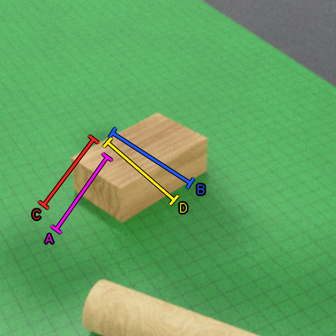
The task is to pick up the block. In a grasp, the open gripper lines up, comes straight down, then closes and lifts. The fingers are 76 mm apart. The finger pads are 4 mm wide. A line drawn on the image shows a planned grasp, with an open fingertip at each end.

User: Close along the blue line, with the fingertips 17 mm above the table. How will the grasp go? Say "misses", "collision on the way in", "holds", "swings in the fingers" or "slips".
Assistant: holds
